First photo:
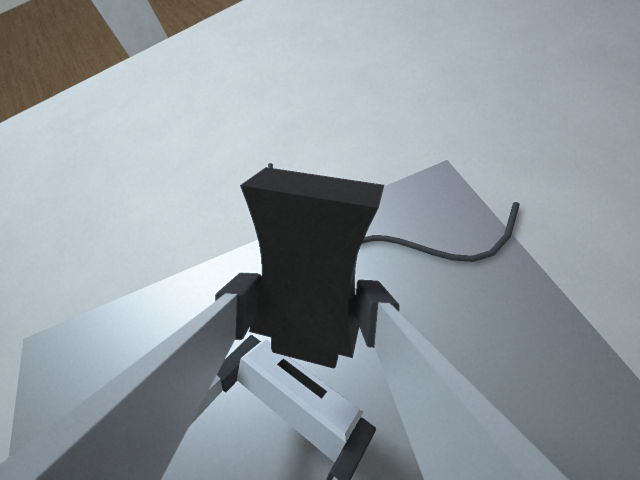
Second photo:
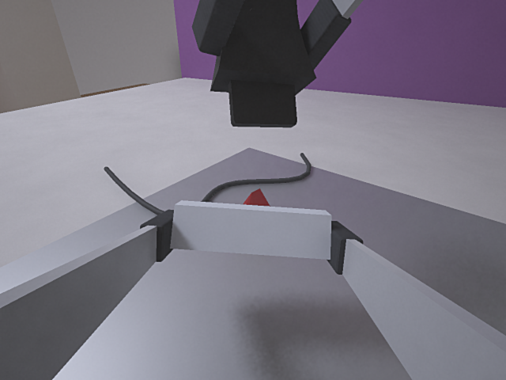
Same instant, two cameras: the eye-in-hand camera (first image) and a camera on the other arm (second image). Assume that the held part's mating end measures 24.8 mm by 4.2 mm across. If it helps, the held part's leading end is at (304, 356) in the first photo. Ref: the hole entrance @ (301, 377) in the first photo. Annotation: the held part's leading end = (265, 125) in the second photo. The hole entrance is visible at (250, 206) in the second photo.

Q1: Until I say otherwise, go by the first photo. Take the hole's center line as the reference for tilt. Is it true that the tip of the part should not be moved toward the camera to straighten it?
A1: No
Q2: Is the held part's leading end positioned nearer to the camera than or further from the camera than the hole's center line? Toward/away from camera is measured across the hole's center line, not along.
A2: Nearer
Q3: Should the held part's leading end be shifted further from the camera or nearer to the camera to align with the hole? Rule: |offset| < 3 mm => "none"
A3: Further
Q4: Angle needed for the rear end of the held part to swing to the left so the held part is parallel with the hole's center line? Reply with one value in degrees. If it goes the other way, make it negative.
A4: -10
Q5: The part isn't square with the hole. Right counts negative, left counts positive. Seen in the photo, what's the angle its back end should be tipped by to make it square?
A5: -10°
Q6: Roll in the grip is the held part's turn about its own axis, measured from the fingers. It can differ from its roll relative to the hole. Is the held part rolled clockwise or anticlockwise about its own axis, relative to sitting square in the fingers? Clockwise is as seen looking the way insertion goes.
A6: Clockwise
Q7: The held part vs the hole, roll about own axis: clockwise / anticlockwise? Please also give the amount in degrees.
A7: 18° anticlockwise
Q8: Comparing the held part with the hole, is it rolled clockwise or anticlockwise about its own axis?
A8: Anticlockwise
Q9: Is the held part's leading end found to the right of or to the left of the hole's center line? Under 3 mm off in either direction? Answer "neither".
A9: neither
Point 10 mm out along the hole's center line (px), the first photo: (306, 363)
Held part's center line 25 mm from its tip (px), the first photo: (307, 305)
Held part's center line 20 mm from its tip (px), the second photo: (261, 72)
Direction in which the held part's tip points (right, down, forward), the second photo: [0.07, 1.00, -0.02]
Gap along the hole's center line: 29.3 mm
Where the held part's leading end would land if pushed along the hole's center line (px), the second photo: (259, 204)
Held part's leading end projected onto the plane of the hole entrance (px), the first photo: (289, 403)
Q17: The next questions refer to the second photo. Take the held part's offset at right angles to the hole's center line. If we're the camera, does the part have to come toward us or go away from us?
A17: away from us
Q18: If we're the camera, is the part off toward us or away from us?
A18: toward us
